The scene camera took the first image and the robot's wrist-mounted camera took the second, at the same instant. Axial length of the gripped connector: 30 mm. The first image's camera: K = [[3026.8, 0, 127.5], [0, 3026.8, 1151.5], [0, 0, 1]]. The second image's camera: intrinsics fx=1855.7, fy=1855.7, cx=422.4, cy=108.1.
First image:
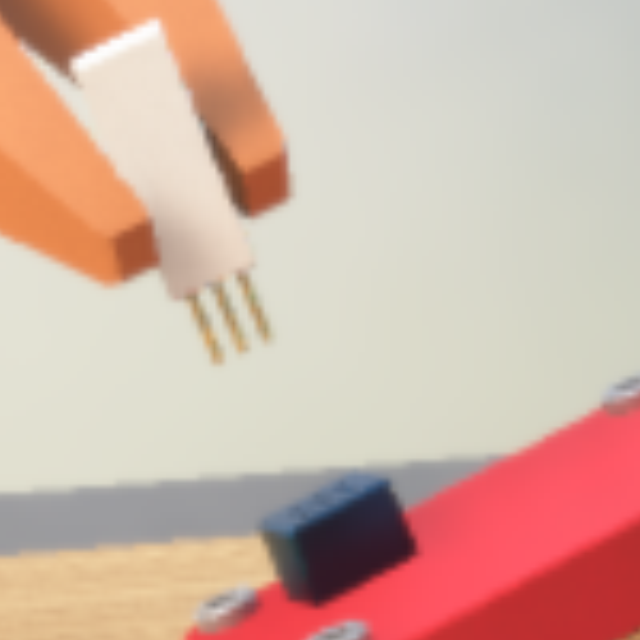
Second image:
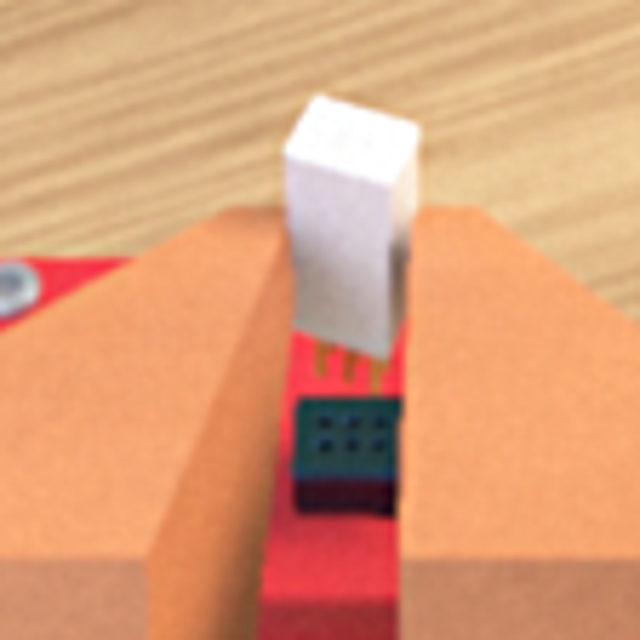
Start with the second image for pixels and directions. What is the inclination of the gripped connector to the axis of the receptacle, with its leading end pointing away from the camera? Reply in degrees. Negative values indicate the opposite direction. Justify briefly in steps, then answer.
If it were straight, the gripped connector would be seen about 33° from end-on
It's seen about 36° from end-on
Its back end leans 36 - 33 = 3° away from the camera, so its leading end points toward the camera
Answer: -3
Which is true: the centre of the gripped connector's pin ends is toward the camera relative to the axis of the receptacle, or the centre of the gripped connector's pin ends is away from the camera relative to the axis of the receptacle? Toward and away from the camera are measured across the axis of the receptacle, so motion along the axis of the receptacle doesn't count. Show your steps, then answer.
The second image: leading end at (353, 369), receptacle at (352, 432)
The first image: leading end at (243, 348), receptacle at (321, 499)
Let g be the gap along the axis, d the offset away from the second image's camera, and s the offset to the right in the second image
s ≈ 0.3 mm
In the second image it looks 5.5 mm out along the axis: 0.52 g + 0.85 d = 5.5
In the first image it looks 16.0 mm out along the axis: 0.97 g - 0.21 d - 0.08 s = 16.0
Solving: g = 15.8 mm, d = -3.2 mm
Answer: toward
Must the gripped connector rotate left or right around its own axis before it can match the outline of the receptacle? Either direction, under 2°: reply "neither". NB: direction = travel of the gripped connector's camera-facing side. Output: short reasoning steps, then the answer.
Across its leading end, its midline runs from (322, 359) to (383, 379)
Matched to the receptacle, that would run from (320, 368) to (385, 369)
So it's rolled about 20° left
Answer: right
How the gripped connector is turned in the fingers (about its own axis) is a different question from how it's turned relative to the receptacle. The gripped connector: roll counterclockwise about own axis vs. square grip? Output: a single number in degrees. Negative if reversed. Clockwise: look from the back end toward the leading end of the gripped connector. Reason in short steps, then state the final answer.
Across its leading end, its midline runs from (322, 359) to (383, 379)
Square in the fingers, that would run from (320, 368) to (385, 369)
So it's rolled about 20° clockwise
Answer: -20
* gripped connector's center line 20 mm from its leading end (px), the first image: (159, 150)
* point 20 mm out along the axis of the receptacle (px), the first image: (241, 305)
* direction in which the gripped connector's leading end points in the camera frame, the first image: [0.40, 0.81, 0.42]
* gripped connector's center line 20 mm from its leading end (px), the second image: (352, 223)
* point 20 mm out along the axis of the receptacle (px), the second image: (347, 311)
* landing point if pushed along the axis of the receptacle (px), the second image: (356, 461)
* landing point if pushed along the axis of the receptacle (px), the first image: (305, 499)
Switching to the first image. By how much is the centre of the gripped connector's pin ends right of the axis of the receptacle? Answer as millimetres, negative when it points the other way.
-1.4
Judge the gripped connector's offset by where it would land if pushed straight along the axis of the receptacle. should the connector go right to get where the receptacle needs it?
yes
